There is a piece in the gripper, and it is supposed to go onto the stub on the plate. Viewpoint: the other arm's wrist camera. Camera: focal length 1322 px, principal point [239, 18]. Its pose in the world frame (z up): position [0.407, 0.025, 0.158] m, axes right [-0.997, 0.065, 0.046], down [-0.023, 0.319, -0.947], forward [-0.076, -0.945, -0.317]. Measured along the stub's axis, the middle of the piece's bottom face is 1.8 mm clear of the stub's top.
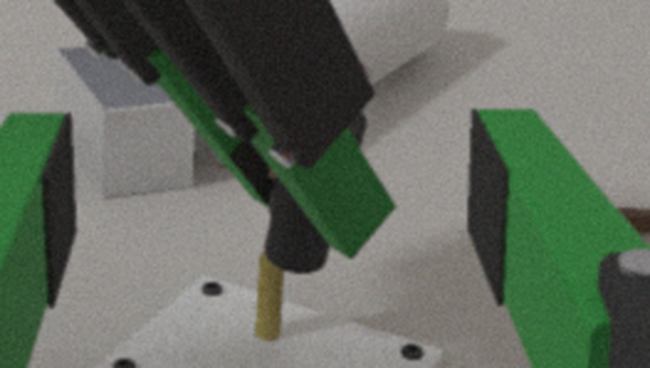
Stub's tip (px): [272, 255]
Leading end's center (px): [295, 253]
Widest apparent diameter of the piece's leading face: 65 px
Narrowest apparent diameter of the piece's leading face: 40 px
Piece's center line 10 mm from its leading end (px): [304, 216]
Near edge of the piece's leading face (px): [293, 274]
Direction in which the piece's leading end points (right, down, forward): [-0.17, 0.86, 0.48]
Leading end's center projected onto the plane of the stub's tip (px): [294, 261]

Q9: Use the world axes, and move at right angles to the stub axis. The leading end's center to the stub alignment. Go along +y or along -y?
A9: -y

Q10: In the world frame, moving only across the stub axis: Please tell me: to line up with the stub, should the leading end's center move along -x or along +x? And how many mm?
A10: +x, 4.5 mm

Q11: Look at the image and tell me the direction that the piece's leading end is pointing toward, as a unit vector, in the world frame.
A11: [0.11, -0.19, -0.97]

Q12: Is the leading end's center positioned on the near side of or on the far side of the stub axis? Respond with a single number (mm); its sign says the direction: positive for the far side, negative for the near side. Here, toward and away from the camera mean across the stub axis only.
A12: -1.9

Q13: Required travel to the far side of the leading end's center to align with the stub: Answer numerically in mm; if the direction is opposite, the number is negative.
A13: 1.9

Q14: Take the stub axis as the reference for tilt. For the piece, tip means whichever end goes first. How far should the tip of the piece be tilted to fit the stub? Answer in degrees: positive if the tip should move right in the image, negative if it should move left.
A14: +8°

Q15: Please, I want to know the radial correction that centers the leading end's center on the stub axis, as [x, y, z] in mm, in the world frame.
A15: [4.5, -2.5, 0.0]

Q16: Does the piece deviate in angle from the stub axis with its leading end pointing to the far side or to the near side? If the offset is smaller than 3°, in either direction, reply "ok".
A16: Far side

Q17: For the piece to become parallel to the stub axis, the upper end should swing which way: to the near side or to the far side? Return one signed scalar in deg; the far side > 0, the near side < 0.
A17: 10
